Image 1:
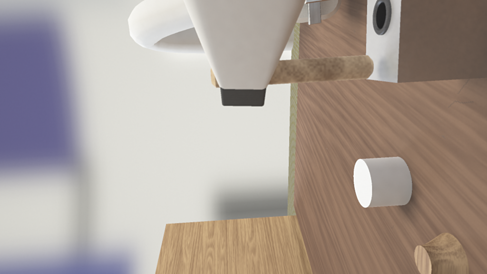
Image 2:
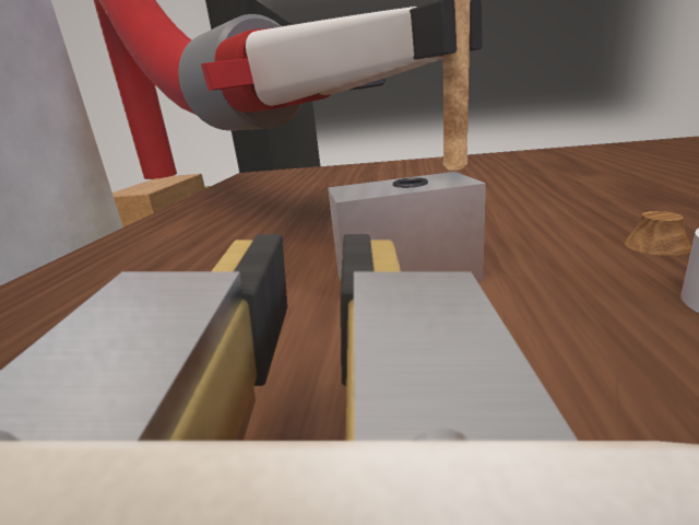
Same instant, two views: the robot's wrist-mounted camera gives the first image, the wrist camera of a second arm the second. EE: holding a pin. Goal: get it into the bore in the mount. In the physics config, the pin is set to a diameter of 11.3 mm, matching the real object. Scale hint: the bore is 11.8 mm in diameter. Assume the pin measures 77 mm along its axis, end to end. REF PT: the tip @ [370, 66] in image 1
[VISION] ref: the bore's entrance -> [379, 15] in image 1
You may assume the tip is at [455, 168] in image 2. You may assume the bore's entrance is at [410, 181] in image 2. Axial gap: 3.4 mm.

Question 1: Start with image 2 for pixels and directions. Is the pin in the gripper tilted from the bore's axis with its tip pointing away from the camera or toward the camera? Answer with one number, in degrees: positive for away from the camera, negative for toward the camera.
0
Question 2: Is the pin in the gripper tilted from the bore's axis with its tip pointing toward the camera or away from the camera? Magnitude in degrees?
0°
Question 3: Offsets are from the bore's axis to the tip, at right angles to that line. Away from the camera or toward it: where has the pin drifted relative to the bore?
Away from it
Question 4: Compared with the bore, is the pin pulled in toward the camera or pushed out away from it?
Pushed out
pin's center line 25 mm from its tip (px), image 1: [319, 69]
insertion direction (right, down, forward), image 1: [1.00, -0.06, 0.02]
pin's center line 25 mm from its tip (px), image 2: [455, 115]
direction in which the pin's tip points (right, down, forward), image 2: [0.09, 0.93, 0.37]
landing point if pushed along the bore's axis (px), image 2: [455, 175]
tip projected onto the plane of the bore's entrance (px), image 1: [377, 66]
